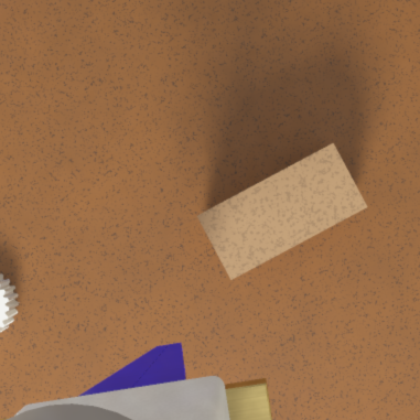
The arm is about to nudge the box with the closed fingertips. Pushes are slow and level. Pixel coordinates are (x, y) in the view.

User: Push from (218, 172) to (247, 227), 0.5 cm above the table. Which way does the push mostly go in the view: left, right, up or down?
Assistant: down

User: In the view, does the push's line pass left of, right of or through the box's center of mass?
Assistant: Left of it

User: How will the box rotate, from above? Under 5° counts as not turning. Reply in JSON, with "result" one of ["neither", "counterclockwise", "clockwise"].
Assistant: {"result": "counterclockwise"}
